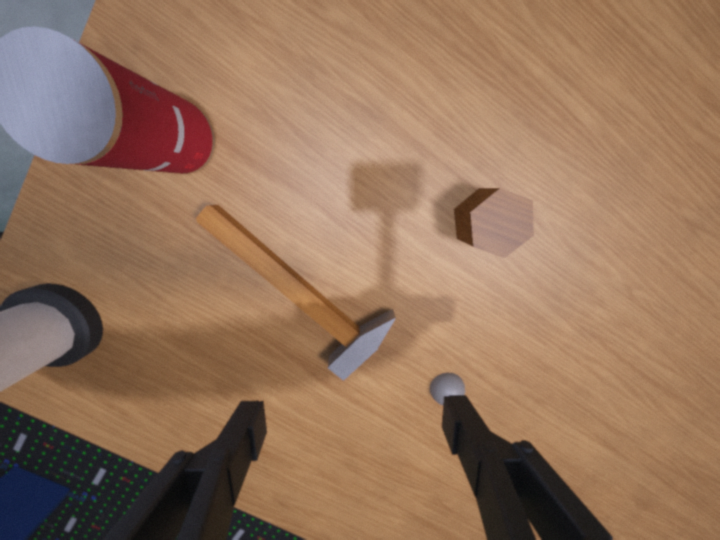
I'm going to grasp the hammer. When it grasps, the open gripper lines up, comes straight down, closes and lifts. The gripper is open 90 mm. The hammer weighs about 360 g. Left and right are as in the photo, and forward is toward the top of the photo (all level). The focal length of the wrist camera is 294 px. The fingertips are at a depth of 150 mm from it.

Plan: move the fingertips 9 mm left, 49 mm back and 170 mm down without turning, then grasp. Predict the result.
It's held firmly, and lifts cleanly.
